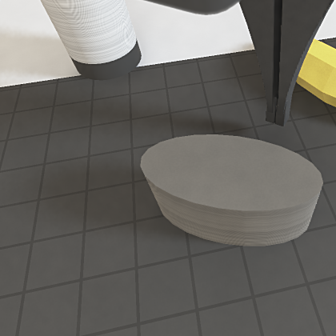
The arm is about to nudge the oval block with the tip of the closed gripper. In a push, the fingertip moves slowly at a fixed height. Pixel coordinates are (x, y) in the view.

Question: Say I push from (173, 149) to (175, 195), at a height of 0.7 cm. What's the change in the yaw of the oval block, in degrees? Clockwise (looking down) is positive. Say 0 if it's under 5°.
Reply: -23
